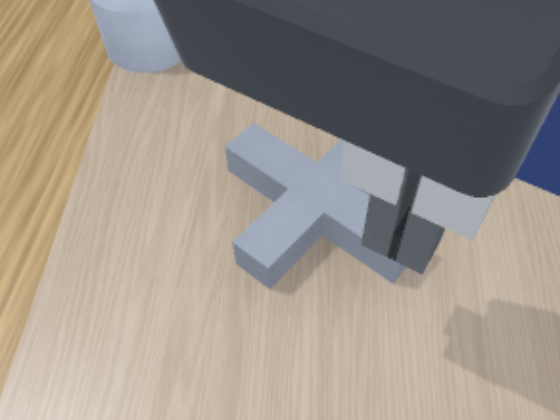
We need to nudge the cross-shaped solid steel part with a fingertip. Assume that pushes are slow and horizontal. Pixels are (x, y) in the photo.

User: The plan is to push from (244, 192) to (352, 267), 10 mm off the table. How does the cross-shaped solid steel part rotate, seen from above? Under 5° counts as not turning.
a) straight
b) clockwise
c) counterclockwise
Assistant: c
